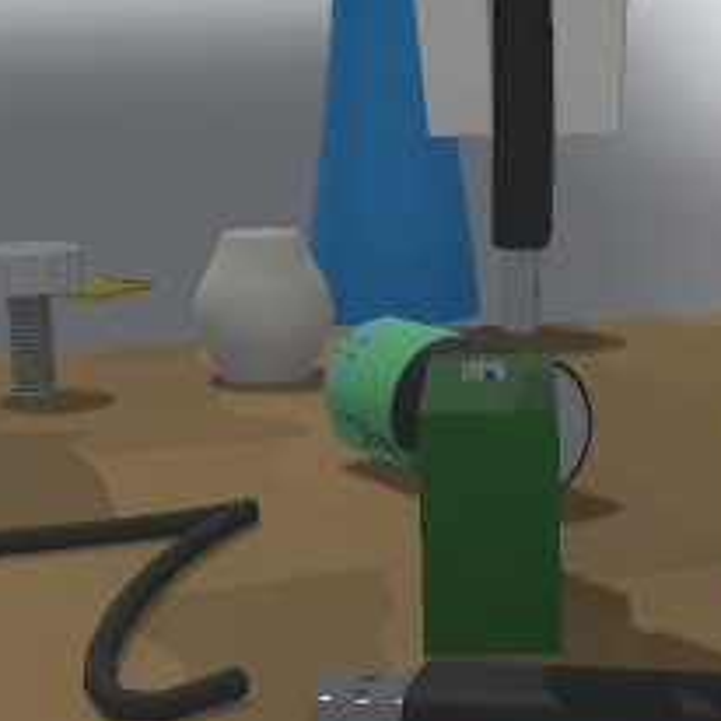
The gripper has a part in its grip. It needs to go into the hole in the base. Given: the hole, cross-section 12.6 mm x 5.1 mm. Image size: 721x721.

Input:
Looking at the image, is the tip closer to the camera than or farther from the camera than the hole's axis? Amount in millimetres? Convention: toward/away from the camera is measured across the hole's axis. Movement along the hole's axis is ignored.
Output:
Hard to tell from this view: somewhere between 8.0 mm closer and 4.0 mm farther. A closer look or another angle would help.
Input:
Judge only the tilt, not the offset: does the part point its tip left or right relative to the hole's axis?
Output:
Left
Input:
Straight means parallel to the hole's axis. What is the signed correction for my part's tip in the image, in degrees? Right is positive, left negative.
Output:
1.7°
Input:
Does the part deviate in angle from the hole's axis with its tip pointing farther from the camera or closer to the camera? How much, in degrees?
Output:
0.0°
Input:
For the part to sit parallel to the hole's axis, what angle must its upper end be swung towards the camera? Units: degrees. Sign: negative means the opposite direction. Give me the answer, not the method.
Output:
0.0
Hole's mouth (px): (483, 371)
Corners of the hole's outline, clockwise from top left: (466, 363), (501, 363), (500, 379), (464, 379)
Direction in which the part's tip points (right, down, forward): [-0.01, 0.98, 0.19]
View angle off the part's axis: 80.4°
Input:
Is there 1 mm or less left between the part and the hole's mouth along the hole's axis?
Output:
No
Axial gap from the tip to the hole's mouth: 6.9 mm
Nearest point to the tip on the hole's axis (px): (482, 324)
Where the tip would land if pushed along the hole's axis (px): (522, 374)
